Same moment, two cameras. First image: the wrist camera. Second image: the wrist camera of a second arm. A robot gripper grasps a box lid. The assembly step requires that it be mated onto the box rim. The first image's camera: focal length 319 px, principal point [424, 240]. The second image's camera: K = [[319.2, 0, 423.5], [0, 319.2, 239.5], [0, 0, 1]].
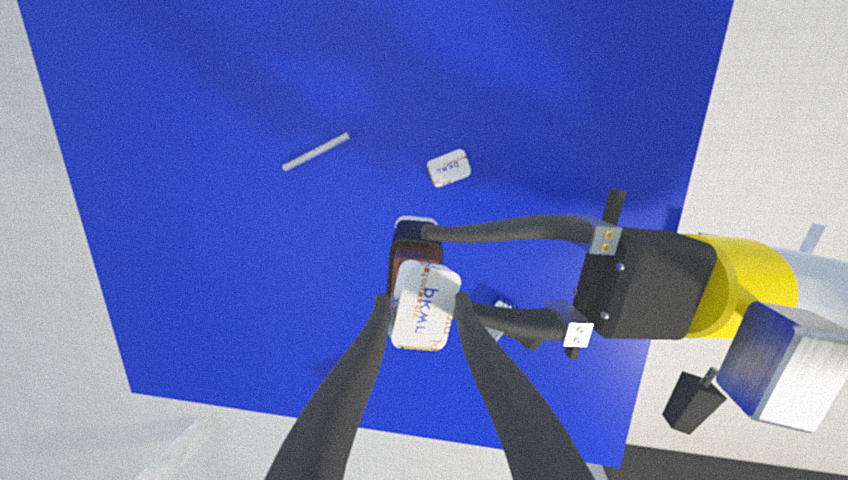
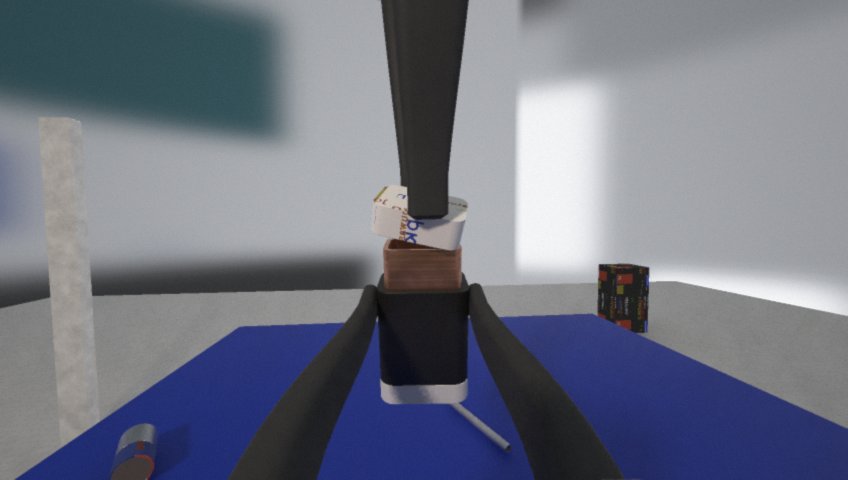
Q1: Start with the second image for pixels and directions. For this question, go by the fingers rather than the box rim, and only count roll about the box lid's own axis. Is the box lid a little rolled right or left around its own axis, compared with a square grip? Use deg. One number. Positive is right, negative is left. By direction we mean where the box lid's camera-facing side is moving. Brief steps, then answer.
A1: Across its leading end, its midline runs from [377, 220] to [460, 238]
Square in the fingers, that would run from [375, 225] to [459, 232]
So it's rolled about 15° left
Final answer: -15
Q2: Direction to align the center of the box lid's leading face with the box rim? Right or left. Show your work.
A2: Leading end at [418, 229], box rim at [422, 243]
Gap along the axis ≈ 7.6 mm
Pushed straight on, it lands at [418, 244]
Its miss has a component of 3.7 px left
Scale that way ≈ 2.07 px/mm
Offset = 3.7 / 2.07 = 1.8 mm
Final answer: Right
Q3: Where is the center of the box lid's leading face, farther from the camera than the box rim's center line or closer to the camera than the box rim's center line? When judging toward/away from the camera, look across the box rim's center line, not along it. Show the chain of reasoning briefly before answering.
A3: The second image: leading end at [418, 229], box rim at [422, 243]
The first image: leading end at [418, 299], box rim at [413, 289]
Let g be the gap along the axis, d the offset away from the second image's camera, and s the offset to the right in the second image
s ≈ -1.8 mm
In the second image it looks 6.8 mm out along the axis: 0.97 g + 0.24 d = 6.8
In the first image it looks 2.6 mm across the axis (right is positive): -1.0 d + 0.07 s = 2.6
Solving: g = 7.7 mm, d = -2.7 mm
Final answer: Closer
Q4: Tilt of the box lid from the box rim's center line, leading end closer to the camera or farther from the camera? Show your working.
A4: If it were straight, the box lid would be seen about 79° from end-on
It's seen about 63° from end-on
Its rear end leans 79 - 63 = 16° closer to the camera, so its leading end points farther from the camera
Final answer: Farther
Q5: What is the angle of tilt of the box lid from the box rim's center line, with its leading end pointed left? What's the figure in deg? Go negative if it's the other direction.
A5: 9
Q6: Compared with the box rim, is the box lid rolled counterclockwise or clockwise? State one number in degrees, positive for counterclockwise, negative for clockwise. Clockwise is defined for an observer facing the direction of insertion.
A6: -9
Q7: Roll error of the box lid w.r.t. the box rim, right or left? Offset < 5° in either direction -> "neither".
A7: Left
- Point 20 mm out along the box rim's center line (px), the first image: [413, 308]
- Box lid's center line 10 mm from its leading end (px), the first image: [424, 306]
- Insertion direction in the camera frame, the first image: [-0.02, -0.30, 0.95]
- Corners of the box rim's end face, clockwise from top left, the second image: [387, 238], [457, 237], [462, 249], [381, 250]
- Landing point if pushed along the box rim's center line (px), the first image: [418, 293]
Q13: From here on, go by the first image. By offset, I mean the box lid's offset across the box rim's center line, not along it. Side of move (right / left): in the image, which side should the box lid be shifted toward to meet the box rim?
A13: Left
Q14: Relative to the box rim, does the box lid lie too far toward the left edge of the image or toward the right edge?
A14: It lies too far toward the right edge.
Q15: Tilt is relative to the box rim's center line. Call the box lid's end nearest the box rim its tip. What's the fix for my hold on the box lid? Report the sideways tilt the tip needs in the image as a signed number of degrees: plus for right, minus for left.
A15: 16°
